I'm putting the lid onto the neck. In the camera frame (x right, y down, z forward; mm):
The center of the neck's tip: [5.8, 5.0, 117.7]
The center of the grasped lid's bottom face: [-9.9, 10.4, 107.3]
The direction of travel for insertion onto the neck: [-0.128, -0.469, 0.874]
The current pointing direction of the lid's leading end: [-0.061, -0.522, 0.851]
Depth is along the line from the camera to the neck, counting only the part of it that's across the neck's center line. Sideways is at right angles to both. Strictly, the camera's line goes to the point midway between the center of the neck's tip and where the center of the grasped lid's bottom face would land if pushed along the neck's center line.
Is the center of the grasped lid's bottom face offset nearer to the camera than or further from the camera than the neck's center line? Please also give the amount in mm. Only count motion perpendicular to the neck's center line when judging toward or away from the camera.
3 mm nearer
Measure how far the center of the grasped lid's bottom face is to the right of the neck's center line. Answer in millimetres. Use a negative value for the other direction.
-17
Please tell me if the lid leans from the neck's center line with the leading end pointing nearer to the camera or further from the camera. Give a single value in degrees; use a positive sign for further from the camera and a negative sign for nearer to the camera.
-3
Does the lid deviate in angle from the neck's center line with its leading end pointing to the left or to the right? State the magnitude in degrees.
4° right
